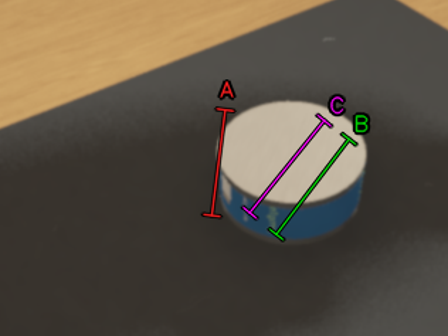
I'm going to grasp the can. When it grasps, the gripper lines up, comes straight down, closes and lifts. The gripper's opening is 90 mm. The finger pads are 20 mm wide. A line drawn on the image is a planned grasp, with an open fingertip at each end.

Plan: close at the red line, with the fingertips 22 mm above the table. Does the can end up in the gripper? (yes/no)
no
